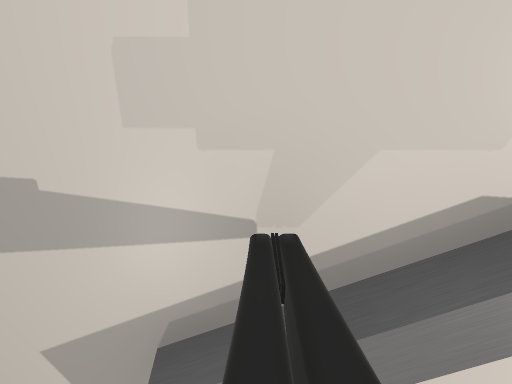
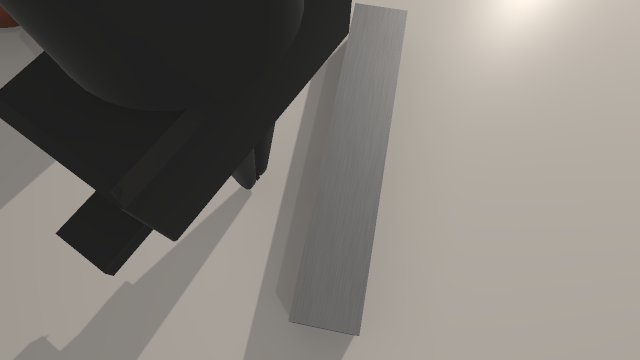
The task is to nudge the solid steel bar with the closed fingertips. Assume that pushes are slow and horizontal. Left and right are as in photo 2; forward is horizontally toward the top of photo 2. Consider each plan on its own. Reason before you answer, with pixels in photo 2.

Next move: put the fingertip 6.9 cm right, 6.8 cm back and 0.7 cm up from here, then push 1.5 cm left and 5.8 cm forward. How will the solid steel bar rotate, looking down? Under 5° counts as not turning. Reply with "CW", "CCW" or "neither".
Center of mass: [354, 153]
Path: [410, 324] to [366, 190]
Looking along the push, its line passes 0.1 cm left of the center of mass.
The fingertip meets that side 64° from head-on, so it slides along it, and the force ends up left of the center of mass.
That turns it clockwise.
Answer: CW

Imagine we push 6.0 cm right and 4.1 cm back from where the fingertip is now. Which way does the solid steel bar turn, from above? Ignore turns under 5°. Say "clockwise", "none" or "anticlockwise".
Center of mass: [354, 153]
Path: [253, 175] to [380, 261]
Looking along the push, its line passes 3.6 cm right of the center of mass.
Pushing on the right turns it counterclockwise.
Answer: anticlockwise

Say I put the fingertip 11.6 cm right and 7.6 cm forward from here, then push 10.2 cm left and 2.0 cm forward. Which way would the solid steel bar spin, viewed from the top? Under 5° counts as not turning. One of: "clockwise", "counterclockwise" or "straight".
Center of mass: [354, 153]
Path: [471, 48] to [287, 20]
Looking along the push, its line passes 7.8 cm right of the center of mass.
Pushing on the right turns it counterclockwise.
Answer: counterclockwise

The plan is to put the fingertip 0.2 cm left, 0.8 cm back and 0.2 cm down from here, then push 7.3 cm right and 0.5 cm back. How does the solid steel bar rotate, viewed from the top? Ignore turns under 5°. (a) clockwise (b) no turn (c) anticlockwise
Center of mass: [354, 153]
Path: [248, 193] to [401, 203]
Looking along the push, its line passes 2.1 cm right of the center of mass.
Pushing on the right turns it counterclockwise.
Answer: c

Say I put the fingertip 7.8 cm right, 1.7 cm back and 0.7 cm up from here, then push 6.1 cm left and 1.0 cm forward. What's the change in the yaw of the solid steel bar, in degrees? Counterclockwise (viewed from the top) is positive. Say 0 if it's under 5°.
Center of mass: [354, 153]
Path: [420, 204] to [287, 183]
Looking along the push, its line passes 2.1 cm left of the center of mass.
Pushing on the left turns it clockwise.
Answer: -32

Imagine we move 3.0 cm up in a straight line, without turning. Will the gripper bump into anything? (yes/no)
Path of the gripper's tip: [253, 175] to [242, 149]
Height above the table: 0.7 cm to 3.6 cm
Nothing is in the way.
Answer: no

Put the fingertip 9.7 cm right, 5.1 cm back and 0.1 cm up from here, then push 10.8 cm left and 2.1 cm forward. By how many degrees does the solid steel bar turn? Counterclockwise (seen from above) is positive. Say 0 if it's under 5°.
Center of mass: [354, 153]
Path: [468, 282] to [226, 235]
Looking along the push, its line passes 5.0 cm left of the center of mass.
Pushing on the left turns it clockwise.
Answer: -41

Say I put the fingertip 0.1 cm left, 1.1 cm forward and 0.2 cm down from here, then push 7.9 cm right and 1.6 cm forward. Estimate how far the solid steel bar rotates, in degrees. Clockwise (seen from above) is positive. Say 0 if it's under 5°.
Center of mass: [354, 153]
Path: [253, 157] to [408, 128]
Looking along the push, its line passes 1.1 cm left of the center of mass.
Pushing on the left turns it clockwise.
Answer: 28
